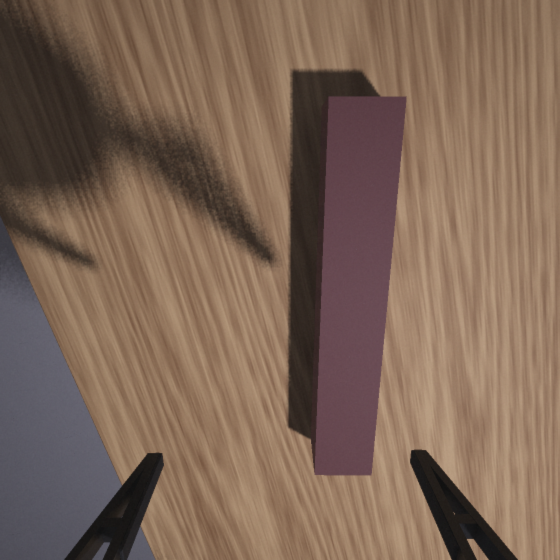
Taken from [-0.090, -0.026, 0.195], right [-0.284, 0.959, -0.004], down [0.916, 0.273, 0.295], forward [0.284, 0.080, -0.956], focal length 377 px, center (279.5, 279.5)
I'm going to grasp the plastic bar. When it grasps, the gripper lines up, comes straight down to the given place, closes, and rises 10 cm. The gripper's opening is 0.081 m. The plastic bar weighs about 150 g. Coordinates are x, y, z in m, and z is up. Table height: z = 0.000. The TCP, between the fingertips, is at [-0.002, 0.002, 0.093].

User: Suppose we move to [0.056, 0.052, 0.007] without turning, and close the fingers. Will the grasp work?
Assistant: Yes
